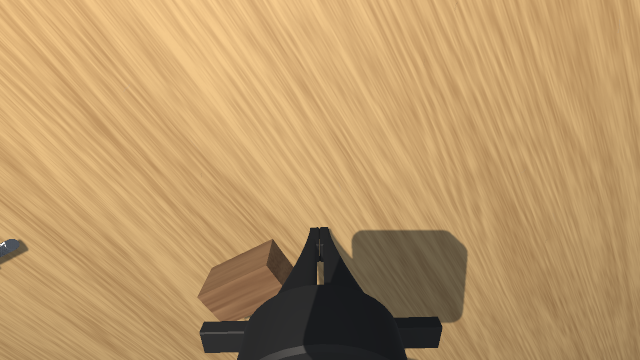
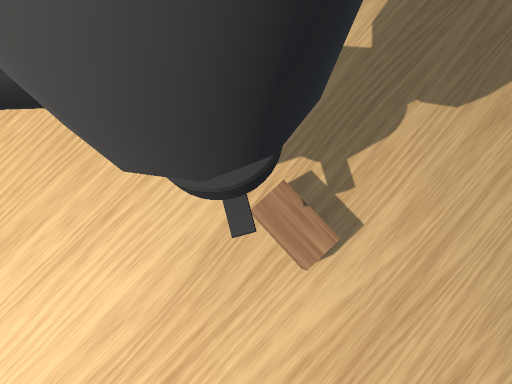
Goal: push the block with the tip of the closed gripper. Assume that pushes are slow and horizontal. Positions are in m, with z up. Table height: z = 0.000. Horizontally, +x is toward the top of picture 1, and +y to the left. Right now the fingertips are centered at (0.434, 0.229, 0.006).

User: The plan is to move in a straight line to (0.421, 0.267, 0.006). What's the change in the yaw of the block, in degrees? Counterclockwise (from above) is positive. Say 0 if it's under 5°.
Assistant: 17

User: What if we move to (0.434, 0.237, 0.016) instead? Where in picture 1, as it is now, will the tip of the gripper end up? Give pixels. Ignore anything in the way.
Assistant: (307, 244)
